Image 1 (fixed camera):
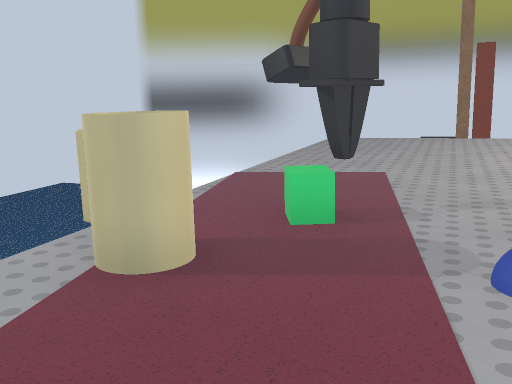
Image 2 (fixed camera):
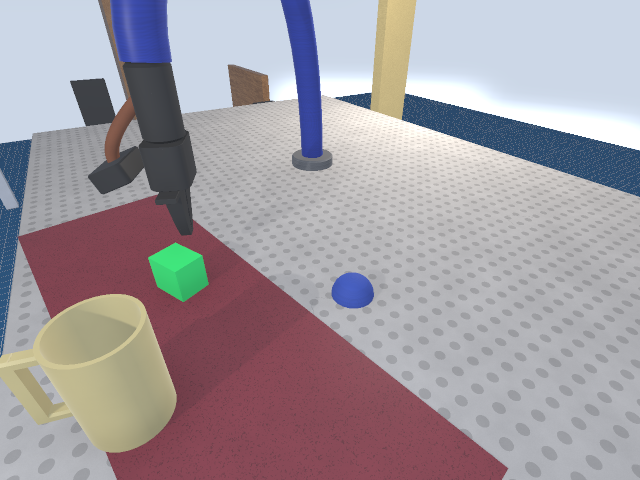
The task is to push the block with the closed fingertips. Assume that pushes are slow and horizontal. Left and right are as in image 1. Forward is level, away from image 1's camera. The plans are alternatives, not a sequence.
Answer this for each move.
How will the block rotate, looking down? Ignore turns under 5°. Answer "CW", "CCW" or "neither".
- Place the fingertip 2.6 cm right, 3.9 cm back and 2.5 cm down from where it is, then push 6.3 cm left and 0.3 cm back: CW
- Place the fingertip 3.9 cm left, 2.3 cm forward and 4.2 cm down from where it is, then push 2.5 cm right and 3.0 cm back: CW
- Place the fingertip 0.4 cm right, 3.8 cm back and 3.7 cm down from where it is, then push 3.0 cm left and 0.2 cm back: CW
